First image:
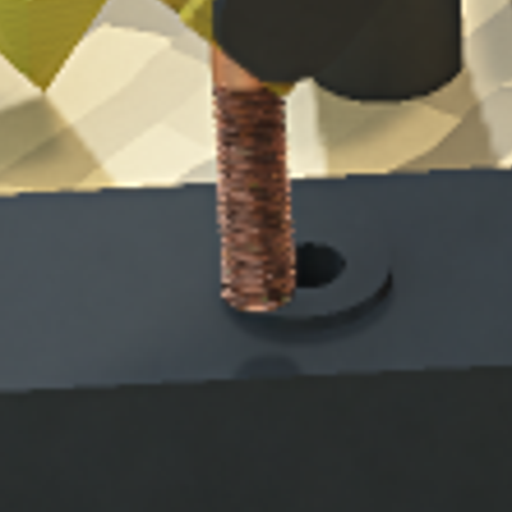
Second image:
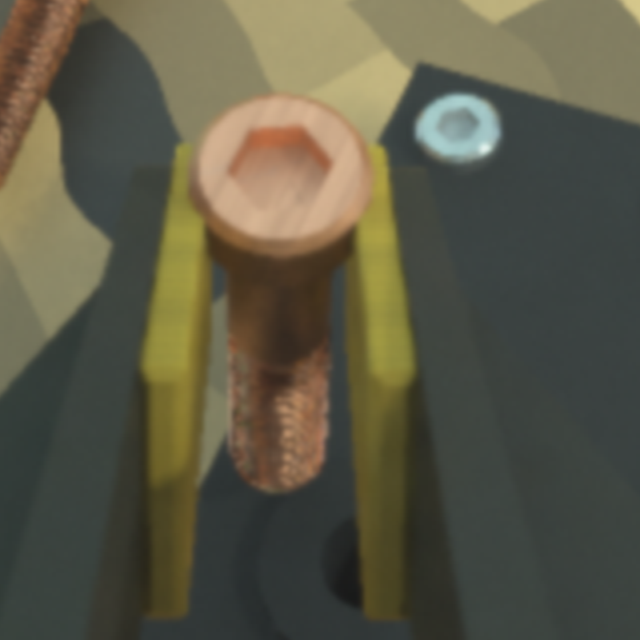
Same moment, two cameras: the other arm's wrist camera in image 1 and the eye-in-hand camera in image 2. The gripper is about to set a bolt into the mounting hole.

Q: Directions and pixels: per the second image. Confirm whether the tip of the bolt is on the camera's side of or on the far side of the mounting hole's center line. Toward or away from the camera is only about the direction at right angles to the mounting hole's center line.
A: Far side
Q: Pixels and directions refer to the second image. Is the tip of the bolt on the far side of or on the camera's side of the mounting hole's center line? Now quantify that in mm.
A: Far side, 7.8 mm
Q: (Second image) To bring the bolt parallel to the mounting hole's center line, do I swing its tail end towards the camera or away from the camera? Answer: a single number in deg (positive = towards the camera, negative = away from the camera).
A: -7
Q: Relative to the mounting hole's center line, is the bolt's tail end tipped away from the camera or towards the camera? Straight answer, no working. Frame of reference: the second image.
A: Towards
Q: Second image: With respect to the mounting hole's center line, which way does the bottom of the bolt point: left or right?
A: Left
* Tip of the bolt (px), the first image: (259, 295)
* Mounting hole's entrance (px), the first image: (306, 265)
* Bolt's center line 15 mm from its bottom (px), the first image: (250, 132)
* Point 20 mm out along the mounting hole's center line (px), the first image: (288, 71)
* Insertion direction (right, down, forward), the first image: [0.07, 0.84, 0.54]
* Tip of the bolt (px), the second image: (277, 450)
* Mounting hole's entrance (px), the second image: (373, 560)
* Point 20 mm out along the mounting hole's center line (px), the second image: (336, 411)
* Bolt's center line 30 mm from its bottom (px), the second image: (279, 238)
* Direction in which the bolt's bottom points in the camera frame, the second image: [0.01, 0.50, 0.86]
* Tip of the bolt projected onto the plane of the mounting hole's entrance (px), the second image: (283, 471)
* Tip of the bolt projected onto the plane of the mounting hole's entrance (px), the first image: (262, 323)
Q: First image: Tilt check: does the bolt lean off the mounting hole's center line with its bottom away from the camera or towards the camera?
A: Towards
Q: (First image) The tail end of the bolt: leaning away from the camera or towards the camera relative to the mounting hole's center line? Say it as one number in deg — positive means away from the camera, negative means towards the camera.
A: +9
